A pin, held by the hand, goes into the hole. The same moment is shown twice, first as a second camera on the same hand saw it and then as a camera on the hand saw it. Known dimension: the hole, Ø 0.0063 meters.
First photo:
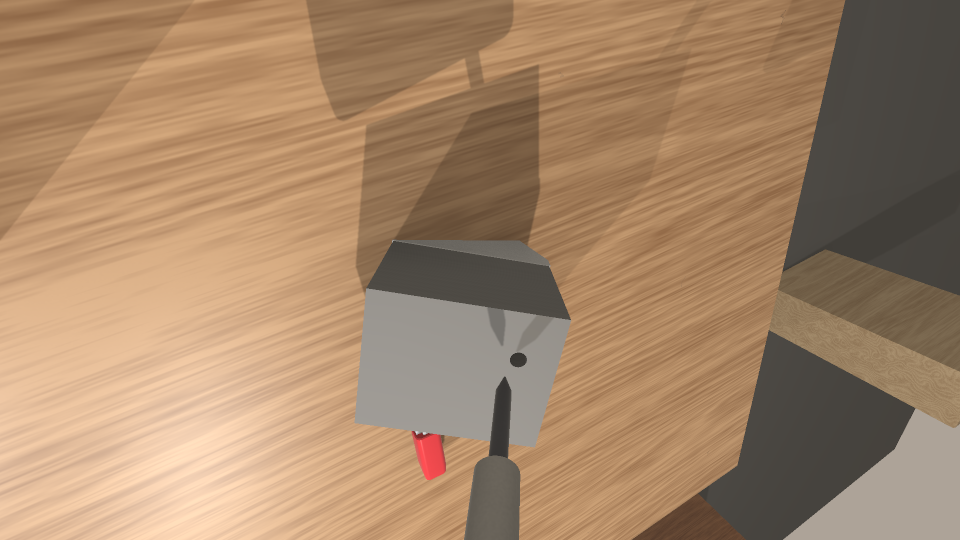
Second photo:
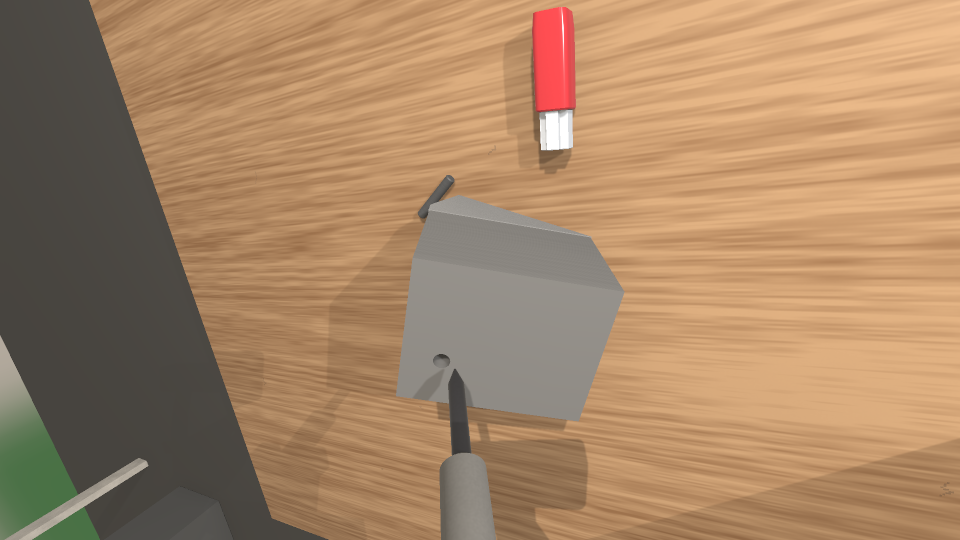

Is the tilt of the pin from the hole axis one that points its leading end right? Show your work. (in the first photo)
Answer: Leading end at [504, 377]
50 mm back along its center line: [494, 499]
If it were straight, that would be at [516, 500]
The difference has a component of 21.3 px left
At about 4.09 px/mm, that's 21.3 / 4.09 = 5.2 mm
Its back end leans asin(5.2 / 50) = 6° that way, so its leading end points right
So: yes
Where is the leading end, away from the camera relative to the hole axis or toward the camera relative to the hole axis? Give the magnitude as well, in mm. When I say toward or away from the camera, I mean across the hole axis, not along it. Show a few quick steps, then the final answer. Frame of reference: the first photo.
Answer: The first photo: leading end at [504, 377], hole at [518, 360]
The second photo: leading end at [454, 369], hole at [441, 361]
Let g be the gap along the axis, d the offset away from the first photo's camera, and s the offset to the right in the first photo
s ≈ -5.5 mm
In the first photo it looks 5.3 mm out along the axis: 0.56 g + 0.83 d + 0.03 s = 5.3
In the second photo it looks 2.3 mm out along the axis: 0.6 g - 0.77 d + 0.22 s = 2.3
Solving: g = 7.7 mm, d = 1.4 mm
So: away, 1.4 mm
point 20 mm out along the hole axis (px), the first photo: [523, 395]
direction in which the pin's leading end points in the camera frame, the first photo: [0.10, -0.37, 0.92]
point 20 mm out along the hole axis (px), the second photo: [436, 398]
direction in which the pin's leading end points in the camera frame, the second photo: [-0.10, -0.42, 0.90]
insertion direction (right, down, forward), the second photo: [0.00, -0.42, 0.91]
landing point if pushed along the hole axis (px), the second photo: [456, 356]
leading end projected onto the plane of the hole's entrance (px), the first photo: [503, 364]
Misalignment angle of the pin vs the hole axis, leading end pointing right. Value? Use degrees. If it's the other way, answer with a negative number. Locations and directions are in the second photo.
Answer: -6
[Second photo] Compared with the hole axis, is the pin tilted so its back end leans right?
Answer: yes
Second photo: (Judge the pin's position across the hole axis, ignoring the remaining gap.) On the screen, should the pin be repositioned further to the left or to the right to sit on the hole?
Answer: It should be repositioned further to the left.
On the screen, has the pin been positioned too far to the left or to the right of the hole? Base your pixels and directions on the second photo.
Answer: It has been positioned too far to the right.
